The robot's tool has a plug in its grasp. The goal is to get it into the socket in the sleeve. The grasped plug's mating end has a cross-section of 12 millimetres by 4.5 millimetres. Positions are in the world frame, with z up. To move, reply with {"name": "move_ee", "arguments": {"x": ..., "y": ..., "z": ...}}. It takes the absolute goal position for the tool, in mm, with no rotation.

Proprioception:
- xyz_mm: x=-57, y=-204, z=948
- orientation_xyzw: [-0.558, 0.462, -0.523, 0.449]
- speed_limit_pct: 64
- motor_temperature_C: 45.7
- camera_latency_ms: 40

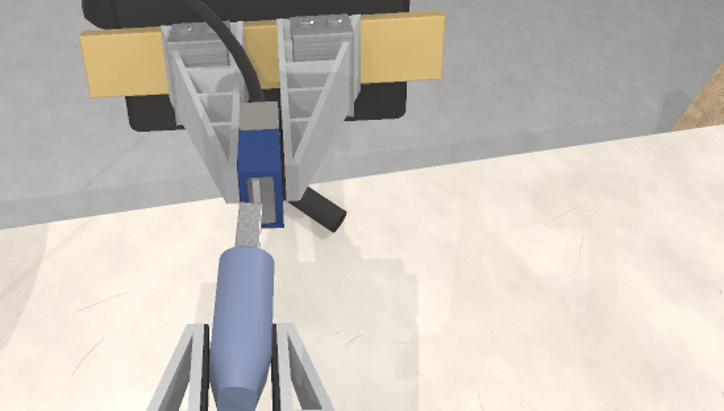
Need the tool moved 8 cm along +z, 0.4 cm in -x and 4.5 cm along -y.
{"name": "move_ee", "arguments": {"x": -61, "y": -249, "z": 1028}}
